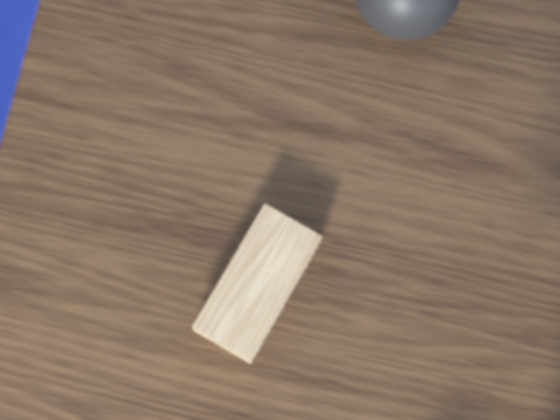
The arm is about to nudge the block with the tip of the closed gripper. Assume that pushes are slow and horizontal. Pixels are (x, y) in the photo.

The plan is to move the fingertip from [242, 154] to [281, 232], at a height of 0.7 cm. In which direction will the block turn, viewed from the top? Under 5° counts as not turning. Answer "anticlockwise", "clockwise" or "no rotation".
clockwise
